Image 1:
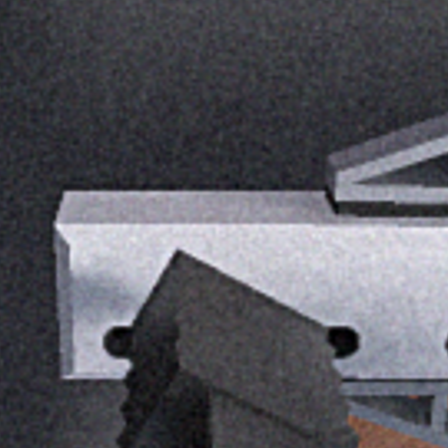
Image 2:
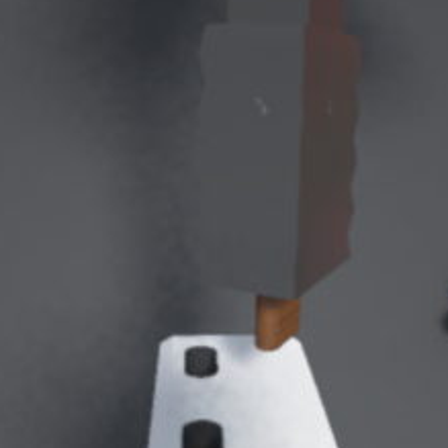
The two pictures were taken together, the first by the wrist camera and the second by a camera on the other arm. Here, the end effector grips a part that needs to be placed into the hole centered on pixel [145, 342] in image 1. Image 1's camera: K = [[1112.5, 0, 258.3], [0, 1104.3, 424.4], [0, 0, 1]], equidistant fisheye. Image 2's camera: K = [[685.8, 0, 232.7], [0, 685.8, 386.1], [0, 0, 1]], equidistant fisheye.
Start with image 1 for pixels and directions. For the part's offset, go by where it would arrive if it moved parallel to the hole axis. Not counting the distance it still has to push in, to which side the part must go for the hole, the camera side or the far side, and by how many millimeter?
To the far side, 9 mm.

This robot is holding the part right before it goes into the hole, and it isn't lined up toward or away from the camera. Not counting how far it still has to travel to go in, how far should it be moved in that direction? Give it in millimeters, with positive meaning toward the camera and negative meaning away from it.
-9 mm

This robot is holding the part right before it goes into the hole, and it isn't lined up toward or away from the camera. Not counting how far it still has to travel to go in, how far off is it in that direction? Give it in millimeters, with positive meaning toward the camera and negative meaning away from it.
+9 mm

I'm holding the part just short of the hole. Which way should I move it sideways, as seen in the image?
Left.

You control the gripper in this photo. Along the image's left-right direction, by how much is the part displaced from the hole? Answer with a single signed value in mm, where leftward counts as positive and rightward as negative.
-10 mm

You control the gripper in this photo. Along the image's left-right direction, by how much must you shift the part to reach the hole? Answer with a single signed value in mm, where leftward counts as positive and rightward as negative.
+10 mm

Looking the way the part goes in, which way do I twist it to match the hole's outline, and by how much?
Counterclockwise, 29°

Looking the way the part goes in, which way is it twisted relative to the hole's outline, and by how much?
Clockwise, 29°

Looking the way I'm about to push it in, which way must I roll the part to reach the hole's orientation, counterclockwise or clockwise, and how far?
Counterclockwise, 29°.
